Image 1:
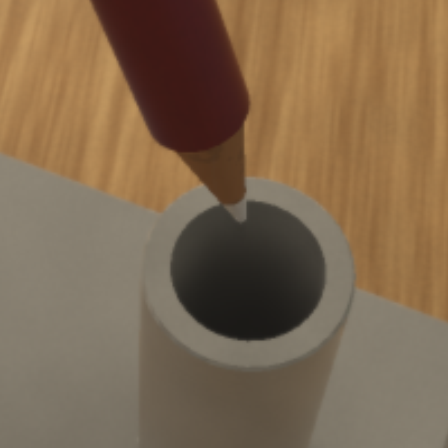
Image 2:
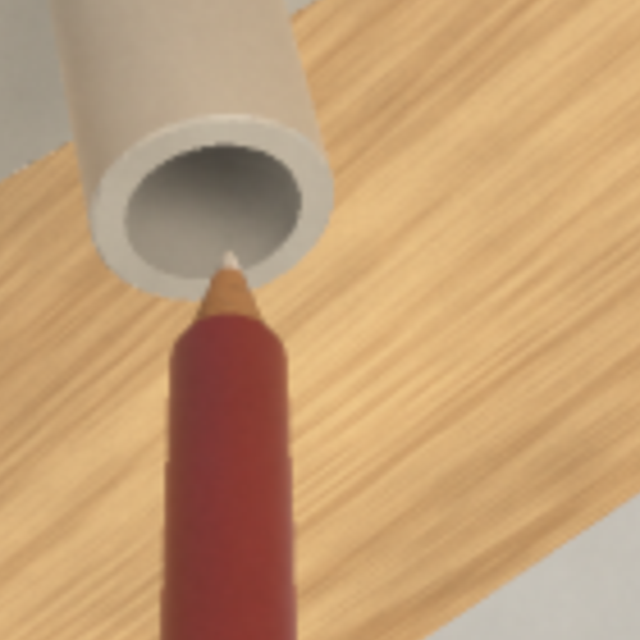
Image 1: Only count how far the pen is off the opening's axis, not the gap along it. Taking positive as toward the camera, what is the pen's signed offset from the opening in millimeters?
-1.7 mm

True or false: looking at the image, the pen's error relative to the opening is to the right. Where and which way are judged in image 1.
False

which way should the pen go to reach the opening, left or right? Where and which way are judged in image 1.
right

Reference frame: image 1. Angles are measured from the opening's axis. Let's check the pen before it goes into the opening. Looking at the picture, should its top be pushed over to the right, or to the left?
Right

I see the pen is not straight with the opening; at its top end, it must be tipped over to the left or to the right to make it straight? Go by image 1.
It must be tipped to the right.

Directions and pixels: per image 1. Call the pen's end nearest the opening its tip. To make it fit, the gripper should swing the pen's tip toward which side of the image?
Left

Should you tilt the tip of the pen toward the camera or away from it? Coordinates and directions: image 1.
away

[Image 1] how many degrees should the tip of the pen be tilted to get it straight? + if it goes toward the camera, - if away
-4°
